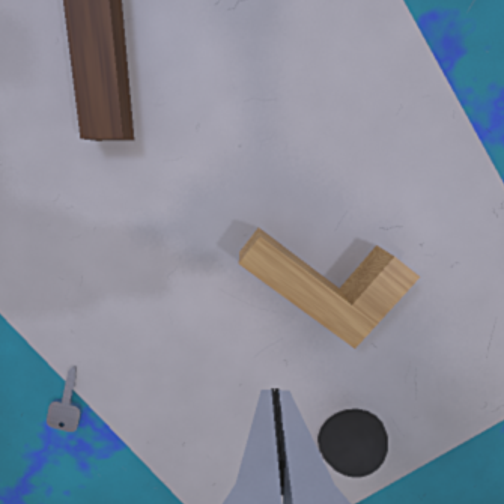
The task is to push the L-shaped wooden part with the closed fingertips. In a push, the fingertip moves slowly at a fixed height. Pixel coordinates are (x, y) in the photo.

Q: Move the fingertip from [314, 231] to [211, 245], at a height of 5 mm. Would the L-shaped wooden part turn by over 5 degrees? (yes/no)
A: yes
